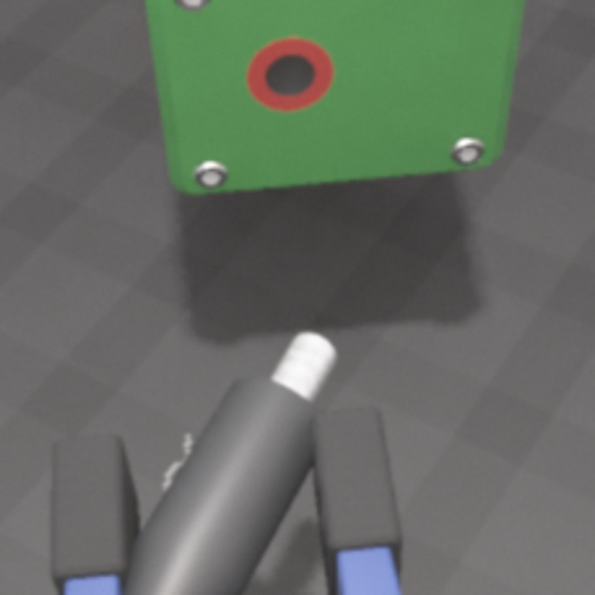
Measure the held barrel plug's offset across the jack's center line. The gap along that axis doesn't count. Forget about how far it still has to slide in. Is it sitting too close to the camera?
No
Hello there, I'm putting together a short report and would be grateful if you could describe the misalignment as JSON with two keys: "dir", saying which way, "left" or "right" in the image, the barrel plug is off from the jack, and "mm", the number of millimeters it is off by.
{"dir": "left", "mm": 1.3}
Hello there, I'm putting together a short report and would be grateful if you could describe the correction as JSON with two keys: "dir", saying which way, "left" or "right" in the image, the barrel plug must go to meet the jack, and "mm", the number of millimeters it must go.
{"dir": "right", "mm": 1.3}
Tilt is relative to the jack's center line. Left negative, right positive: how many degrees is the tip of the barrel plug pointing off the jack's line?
30°
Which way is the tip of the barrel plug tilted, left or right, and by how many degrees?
Right, 30 degrees
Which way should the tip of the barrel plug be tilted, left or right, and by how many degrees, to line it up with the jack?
Left, 30 degrees
